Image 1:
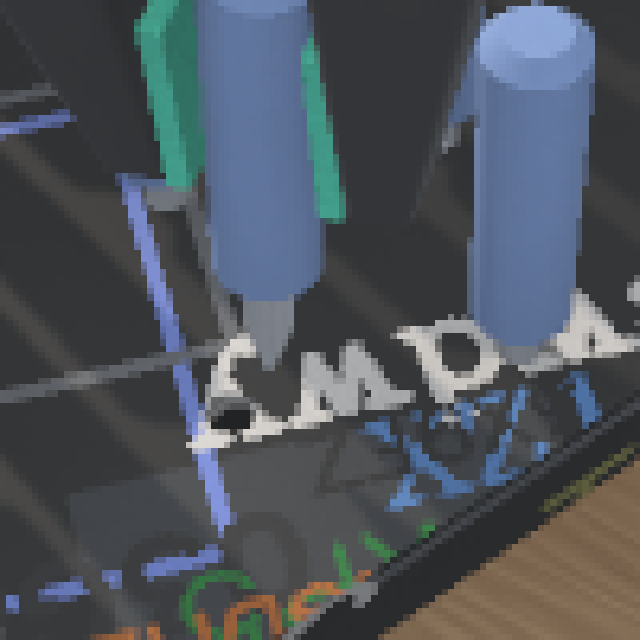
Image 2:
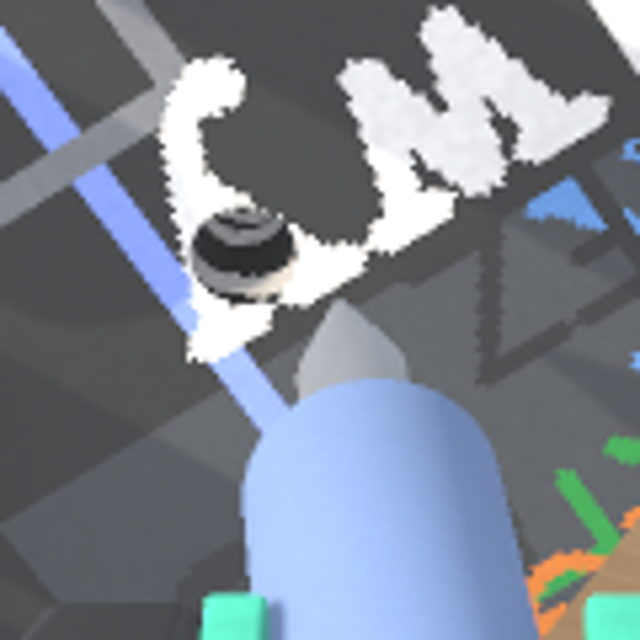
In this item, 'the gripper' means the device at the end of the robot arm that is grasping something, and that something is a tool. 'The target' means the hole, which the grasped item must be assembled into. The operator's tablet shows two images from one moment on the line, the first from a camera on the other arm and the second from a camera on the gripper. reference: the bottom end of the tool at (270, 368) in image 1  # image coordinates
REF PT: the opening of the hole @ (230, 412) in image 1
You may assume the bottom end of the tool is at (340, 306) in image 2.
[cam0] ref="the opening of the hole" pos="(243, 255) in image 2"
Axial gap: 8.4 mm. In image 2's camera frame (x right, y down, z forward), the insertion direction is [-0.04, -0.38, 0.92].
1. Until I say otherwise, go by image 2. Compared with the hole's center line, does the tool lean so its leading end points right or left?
Left

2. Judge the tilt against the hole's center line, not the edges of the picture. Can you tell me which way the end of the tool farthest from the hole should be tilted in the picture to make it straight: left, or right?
Left

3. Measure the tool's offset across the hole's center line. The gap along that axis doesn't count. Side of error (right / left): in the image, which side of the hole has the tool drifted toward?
Right

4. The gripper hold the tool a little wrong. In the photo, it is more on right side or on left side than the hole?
Right side

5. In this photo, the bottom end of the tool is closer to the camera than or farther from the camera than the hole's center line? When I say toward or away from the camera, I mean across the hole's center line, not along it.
Closer

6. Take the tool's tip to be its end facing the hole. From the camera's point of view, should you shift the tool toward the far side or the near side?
The far side

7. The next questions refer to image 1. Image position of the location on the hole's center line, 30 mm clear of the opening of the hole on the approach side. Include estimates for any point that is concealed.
(205, 226)

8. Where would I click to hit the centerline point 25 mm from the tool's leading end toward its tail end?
(266, 211)

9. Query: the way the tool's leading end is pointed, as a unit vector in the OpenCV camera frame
[-0.03, 0.52, 0.85]

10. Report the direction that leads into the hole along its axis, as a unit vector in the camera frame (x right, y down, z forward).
[0.02, 0.54, 0.84]

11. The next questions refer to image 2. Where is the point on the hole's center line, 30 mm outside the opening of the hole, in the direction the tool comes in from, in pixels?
(235, 555)

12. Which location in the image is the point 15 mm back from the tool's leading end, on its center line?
(365, 458)

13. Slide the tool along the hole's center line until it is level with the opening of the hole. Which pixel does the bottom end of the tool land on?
(337, 234)

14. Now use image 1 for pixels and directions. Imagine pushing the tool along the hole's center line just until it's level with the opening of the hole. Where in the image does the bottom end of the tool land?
(275, 415)
